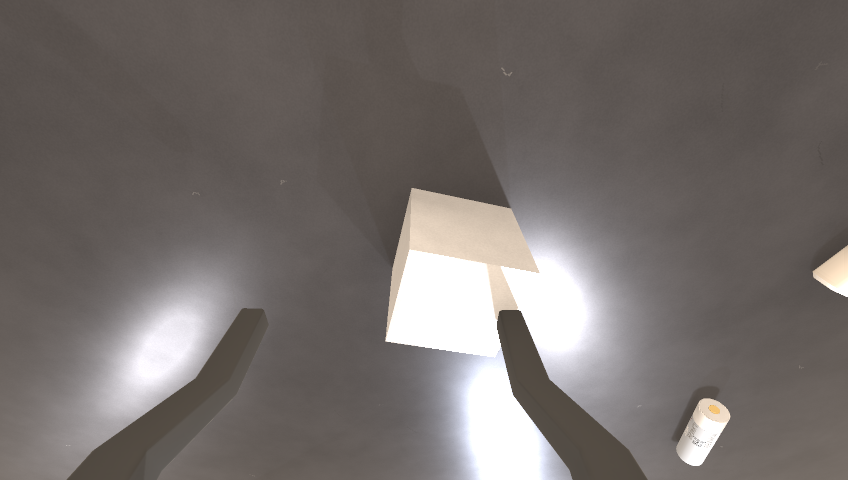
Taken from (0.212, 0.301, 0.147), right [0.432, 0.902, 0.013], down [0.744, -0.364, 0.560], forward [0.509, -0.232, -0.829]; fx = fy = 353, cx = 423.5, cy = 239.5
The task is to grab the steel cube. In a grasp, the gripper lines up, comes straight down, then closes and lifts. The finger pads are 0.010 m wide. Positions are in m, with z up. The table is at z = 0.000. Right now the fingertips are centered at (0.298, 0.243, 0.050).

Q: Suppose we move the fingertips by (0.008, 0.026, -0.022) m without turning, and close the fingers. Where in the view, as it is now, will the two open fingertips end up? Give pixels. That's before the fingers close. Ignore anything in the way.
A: (345, 273) and (551, 275)

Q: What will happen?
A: It's held firmly, and lifts cleanly.
